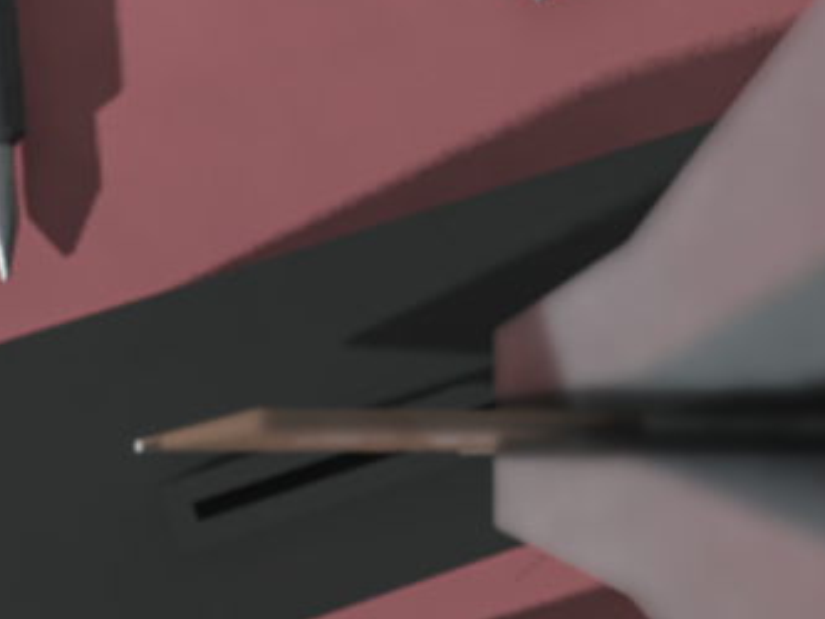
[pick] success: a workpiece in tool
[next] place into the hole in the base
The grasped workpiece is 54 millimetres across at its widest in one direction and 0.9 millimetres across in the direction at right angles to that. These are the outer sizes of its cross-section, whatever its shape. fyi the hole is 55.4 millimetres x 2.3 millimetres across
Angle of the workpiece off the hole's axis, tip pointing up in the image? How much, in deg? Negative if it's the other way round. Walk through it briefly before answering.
Tip at (386, 447)
50 mm back along its center line: (546, 437)
If it were straight, that would be at (517, 442)
The difference has a component of 5.1 px up in the image
At about 13.45 px/mm, that's 5.1 / 13.45 = 0.4 mm
Its tail end leans asin(0.4 / 50) = 0° that way
Answer: 0

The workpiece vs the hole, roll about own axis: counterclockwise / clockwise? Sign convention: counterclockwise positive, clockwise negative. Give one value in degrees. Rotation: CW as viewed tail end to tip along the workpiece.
-18

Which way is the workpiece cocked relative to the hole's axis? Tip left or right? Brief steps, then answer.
Tip at (386, 447)
50 mm back along its center line: (546, 437)
If it were straight, that would be at (517, 442)
The difference has a component of 28.6 px right
At about 13.0 px/mm, that's 28.6 / 13.0 = 2.2 mm
Its tail end leans asin(2.2 / 50) = 3° that way, so its tip points left
Answer: left

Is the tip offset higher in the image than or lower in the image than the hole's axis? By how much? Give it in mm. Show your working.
Tip at (386, 447), hole at (425, 435)
Gap along the axis ≈ 7.6 mm
Pushed straight in, it lands at (373, 447)
Its miss has a component of 12.4 px down in the image
Scale that way ≈ 8.77 px/mm
Offset = 12.4 / 8.77 = 1.4 mm
Answer: lower, 1.4 mm
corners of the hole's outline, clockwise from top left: (191, 502), (641, 352), (647, 371), (198, 522)
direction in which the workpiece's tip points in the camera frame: [-0.20, 0.01, 0.98]
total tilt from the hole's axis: 3°
